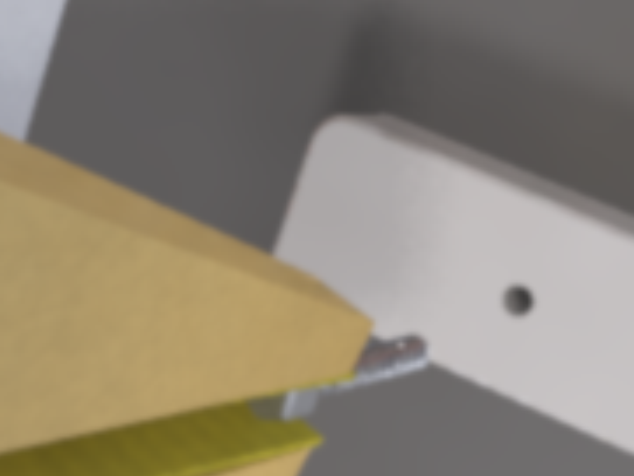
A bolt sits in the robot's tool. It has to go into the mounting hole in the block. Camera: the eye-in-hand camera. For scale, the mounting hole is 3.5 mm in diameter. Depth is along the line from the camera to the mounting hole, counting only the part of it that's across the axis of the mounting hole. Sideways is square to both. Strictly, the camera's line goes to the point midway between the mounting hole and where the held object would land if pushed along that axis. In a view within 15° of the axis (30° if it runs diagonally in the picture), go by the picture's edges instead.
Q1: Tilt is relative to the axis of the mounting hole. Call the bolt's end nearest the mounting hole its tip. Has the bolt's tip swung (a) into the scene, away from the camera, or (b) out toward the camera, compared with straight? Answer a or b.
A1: b
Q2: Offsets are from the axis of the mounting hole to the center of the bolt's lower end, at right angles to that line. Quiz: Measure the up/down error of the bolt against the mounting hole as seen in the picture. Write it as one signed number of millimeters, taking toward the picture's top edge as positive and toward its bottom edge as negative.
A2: +1.0 mm
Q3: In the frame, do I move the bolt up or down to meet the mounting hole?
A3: down
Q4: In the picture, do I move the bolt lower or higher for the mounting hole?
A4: Move it lower in the picture.
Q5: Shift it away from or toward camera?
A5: Toward
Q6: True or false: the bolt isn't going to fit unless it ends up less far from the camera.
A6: True
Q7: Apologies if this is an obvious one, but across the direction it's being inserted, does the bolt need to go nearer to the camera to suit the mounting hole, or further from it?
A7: nearer
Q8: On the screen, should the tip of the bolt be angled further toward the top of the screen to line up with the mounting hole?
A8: Yes
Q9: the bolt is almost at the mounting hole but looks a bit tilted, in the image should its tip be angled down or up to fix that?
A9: its tip should be angled up.
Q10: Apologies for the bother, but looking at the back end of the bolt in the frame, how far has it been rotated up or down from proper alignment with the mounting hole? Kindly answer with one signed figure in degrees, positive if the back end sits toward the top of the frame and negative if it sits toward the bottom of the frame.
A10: +10°
